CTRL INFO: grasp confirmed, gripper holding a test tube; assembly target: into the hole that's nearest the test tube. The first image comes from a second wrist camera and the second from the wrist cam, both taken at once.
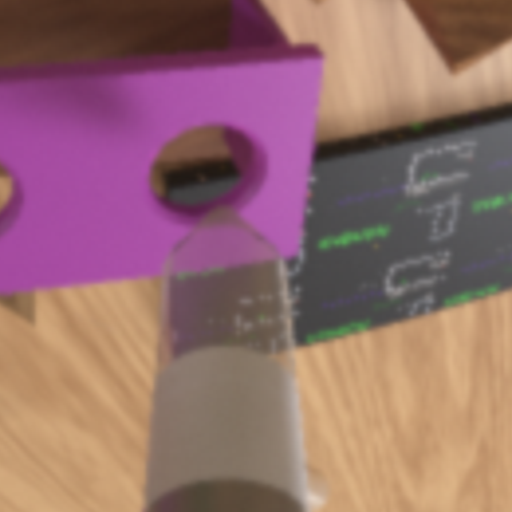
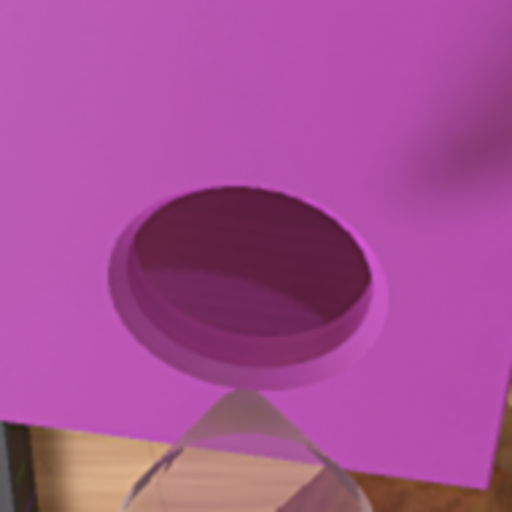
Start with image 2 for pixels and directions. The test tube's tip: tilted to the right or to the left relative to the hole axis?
left
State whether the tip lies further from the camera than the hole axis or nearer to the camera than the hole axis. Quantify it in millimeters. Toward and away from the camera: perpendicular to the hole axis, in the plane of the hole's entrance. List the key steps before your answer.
Image 2: tip at x=243, y=415, hole at x=247, y=291
Image 1: tip at x=224, y=217, hole at x=206, y=175
Let g be the gap along the axis, d the offset away from image 2's camera, and s the offset to the right in image 2
s ≈ 1.4 mm
In image 2 it looks 10.0 mm out along the axis: 0.71 g + 0.7 d = 10.0
In image 1 it looks -0.2 mm across the axis (right is positive): 0.91 d + 0.41 s = -0.2
Solving: g = 14.9 mm, d = -0.9 mm
Answer: nearer, 0.9 mm
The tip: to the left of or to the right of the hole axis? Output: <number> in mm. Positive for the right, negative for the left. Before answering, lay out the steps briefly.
Tip at x=243, y=415, hole at x=247, y=291
Gap along the axis ≈ 14.8 mm
Pushed straight in, it lands at x=263, y=287
Its miss has a component of 15.4 px to the right
Scale that way ≈ 11.18 px/mm
Offset = 15.4 / 11.18 = 1.4 mm
Answer: 1.4
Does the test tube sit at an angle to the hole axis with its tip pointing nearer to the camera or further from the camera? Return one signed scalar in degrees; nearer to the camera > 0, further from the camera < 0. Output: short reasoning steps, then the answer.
If it were straight, the test tube would be seen about 49° from end-on
It's seen about 33° from end-on
Its rear end leans 49 - 33 = 16° nearer to the camera, so its tip points further from the camera
Answer: -16
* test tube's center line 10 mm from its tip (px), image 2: x=244, y=486
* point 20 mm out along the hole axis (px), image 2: x=217, y=468
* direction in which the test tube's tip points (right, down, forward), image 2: [-0.01, -0.30, 0.96]
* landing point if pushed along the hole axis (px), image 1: x=202, y=170
